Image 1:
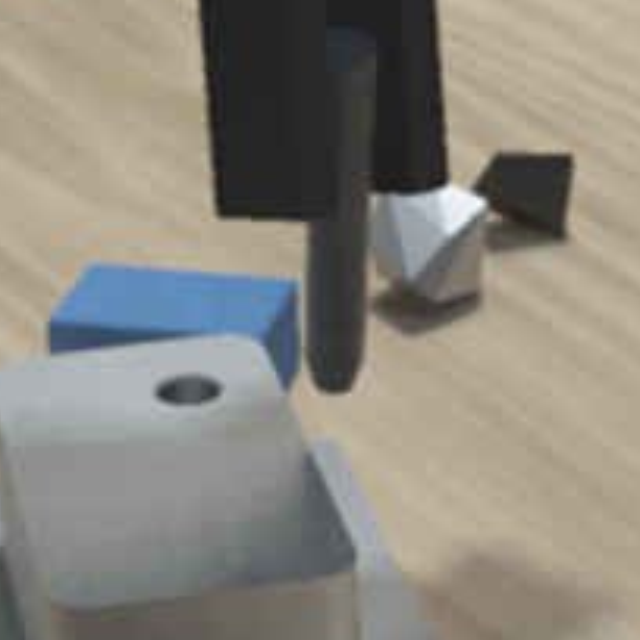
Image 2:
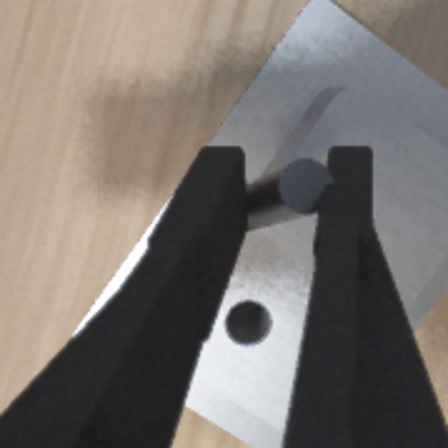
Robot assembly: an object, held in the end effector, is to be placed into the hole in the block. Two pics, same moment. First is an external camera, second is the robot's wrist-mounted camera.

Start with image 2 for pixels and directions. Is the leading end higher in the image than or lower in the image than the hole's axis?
higher

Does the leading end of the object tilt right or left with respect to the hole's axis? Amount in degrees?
9° left

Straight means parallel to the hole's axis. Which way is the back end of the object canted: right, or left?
It's canted right.

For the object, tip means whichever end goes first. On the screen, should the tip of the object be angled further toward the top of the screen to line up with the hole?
Yes

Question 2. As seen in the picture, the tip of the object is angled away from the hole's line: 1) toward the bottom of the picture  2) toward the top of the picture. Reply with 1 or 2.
1

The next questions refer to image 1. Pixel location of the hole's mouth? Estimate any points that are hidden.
[187, 389]

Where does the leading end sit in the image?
[333, 381]

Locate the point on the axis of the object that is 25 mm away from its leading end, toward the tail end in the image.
[337, 236]

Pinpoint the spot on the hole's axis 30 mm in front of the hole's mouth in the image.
[175, 191]

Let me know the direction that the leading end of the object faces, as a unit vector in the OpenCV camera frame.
[0.10, 0.75, 0.65]

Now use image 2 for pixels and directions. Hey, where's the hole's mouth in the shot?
[248, 323]

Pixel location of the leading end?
[231, 214]

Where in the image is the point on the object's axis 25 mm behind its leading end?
[260, 204]

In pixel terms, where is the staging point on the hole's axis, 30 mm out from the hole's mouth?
[257, 367]

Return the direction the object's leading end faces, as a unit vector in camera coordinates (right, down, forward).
[-0.34, 0.09, 0.94]

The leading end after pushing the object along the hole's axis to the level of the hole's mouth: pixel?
[230, 209]

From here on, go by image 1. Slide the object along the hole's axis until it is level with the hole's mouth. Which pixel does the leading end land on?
[335, 432]
